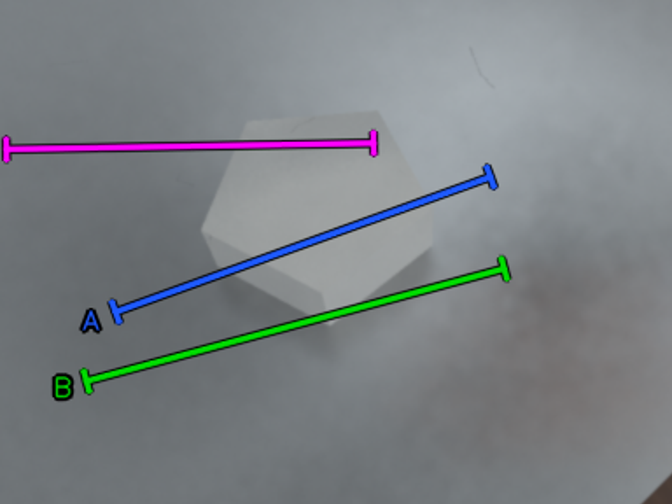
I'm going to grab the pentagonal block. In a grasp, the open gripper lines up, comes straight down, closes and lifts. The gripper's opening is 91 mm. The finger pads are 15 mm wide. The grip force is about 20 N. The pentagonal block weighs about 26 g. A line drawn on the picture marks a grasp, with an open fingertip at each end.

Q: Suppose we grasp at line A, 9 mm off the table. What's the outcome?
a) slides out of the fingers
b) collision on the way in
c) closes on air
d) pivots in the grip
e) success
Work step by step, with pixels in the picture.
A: Open fingertips: [115, 312] and [490, 176]
Way in: clear.
The fingers overlap it by 7 mm from their tips.
Width at the pads: 47 mm
Once gripped, the pads press on it about 20° from head-on.
Weight: about 26 g
Center of mass: [320, 208], 9 mm horizontally from the middle of where it's gripped
The pads can hold that.
Answer: e
